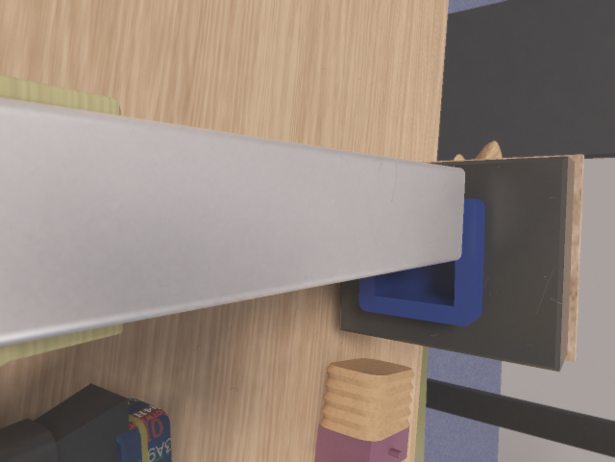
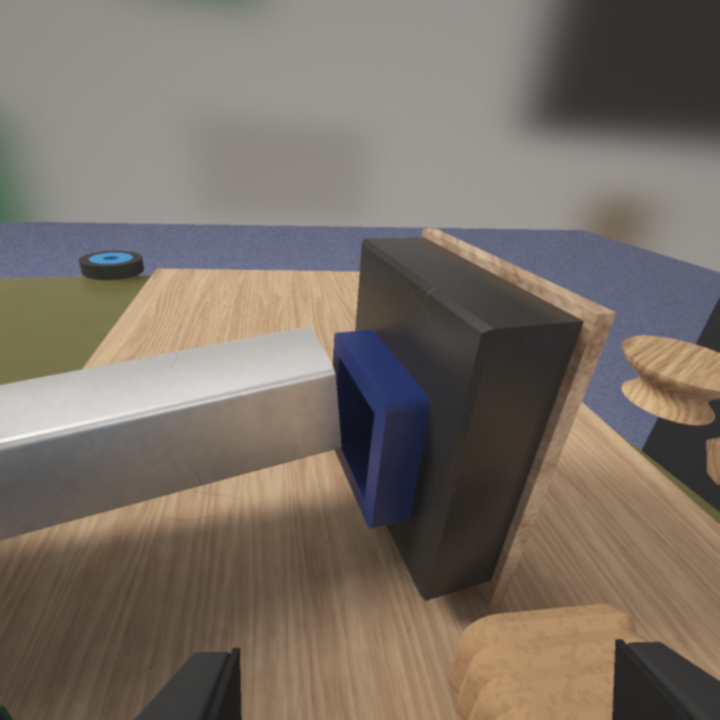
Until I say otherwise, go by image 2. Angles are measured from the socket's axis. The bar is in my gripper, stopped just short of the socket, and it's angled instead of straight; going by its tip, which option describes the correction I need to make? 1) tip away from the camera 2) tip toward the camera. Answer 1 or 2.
1
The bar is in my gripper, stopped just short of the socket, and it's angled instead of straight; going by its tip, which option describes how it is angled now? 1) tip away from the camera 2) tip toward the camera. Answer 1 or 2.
2
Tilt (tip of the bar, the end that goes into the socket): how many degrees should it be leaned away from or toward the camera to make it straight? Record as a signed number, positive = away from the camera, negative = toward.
5°
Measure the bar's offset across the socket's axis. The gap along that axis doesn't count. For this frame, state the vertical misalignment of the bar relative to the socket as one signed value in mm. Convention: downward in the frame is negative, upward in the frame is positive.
+13.2 mm
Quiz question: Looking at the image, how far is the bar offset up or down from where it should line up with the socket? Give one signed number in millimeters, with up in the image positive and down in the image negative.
+13.2 mm
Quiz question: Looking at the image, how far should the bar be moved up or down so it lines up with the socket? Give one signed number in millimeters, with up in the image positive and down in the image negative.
-13.2 mm
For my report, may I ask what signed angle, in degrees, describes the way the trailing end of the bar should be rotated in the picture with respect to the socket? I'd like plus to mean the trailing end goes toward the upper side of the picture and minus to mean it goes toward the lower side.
+6°
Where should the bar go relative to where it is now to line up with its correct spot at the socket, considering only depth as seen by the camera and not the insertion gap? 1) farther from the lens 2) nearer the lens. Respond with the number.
2
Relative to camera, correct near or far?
Near
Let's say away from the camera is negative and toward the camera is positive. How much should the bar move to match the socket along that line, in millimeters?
+10.8 mm
